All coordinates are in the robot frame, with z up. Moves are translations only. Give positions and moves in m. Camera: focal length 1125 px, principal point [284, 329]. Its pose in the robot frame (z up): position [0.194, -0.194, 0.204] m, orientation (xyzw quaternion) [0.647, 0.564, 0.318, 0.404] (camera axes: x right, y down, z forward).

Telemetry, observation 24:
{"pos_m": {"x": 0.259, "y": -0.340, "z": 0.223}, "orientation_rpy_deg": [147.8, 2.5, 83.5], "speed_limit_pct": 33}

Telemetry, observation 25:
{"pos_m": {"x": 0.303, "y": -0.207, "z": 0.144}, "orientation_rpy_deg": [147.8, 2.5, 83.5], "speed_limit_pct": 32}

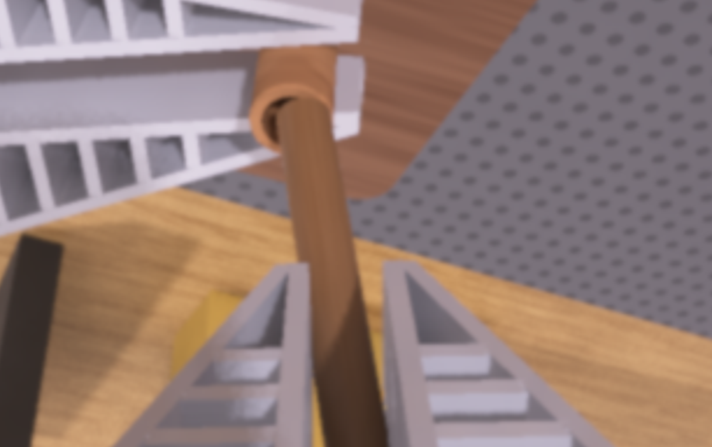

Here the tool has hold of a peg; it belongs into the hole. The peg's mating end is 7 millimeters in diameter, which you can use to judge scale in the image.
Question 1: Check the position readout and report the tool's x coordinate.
0.303
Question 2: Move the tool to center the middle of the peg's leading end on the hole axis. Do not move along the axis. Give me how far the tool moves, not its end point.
{"x": 0.001, "y": -0.002, "z": 0.000}
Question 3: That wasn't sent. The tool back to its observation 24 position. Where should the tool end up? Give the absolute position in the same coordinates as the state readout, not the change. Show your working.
Now at {"x": 0.303, "y": -0.207, "z": 0.144}
Move by {"x": -0.044, "y": -0.133, "z": 0.079}
x: 0.303 - 0.044 = 0.259
y: -0.207 - 0.133 = -0.340
z: 0.144 + 0.079 = 0.223
=> {"x": 0.259, "y": -0.340, "z": 0.223}
